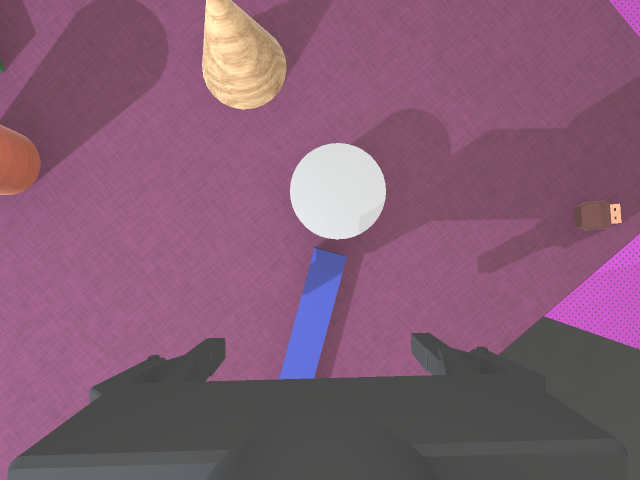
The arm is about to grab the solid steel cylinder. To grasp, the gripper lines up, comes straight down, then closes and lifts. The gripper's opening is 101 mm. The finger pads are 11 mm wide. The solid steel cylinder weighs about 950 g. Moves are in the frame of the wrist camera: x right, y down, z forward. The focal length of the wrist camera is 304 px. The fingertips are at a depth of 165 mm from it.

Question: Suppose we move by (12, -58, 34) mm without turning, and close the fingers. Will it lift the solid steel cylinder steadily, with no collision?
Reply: No.

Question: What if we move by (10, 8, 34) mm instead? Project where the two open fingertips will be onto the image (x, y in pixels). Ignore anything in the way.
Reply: (257, 342) and (410, 338)

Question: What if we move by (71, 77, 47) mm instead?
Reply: (349, 435) and (493, 431)
